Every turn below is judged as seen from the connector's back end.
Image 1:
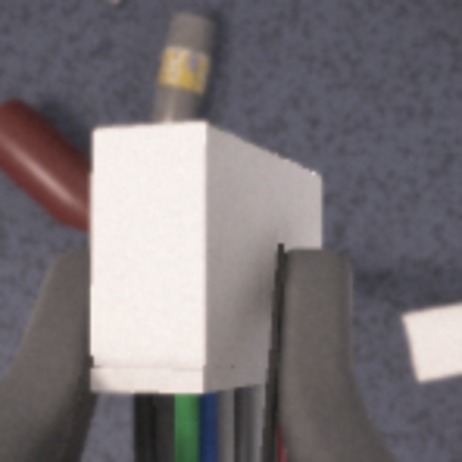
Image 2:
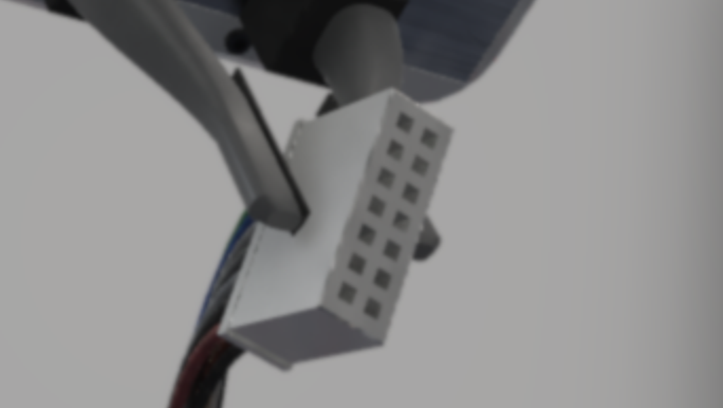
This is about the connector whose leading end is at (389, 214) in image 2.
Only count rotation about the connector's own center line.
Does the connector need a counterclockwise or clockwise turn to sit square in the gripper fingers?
clockwise
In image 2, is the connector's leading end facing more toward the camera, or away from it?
toward
